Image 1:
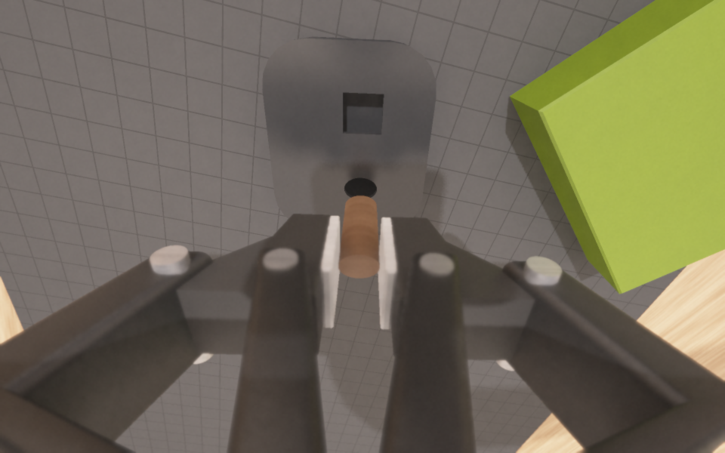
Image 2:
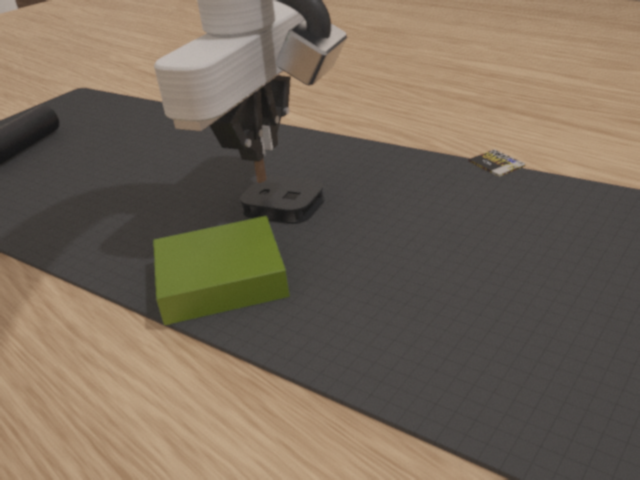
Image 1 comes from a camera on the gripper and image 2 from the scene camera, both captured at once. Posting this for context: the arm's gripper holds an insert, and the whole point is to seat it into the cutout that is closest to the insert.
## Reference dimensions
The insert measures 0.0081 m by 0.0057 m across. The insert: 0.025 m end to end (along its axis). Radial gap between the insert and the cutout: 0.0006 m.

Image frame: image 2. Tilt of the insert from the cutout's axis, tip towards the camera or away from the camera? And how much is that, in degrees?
0 degrees

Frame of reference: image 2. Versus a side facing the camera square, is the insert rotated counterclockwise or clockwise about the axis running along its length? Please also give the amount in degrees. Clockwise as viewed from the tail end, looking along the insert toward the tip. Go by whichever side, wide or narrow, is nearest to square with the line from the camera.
Can't tell exactly from this view: probably between 39 degrees clockwise and 0 degrees. A closer look or another angle would help.
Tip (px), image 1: [361, 205]
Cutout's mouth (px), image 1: [360, 189]
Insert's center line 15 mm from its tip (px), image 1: [359, 237]
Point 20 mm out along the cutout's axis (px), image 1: [359, 226]
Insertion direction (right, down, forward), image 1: [-0.01, -0.52, 0.86]
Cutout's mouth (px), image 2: [264, 191]
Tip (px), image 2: [261, 180]
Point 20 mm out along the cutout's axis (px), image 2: [260, 165]
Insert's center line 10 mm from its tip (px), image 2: [259, 166]
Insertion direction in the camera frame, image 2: [0.11, 0.83, 0.54]
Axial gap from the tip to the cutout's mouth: 9.1 mm
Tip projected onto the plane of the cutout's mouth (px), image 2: [263, 192]
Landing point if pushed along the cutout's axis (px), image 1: [361, 190]
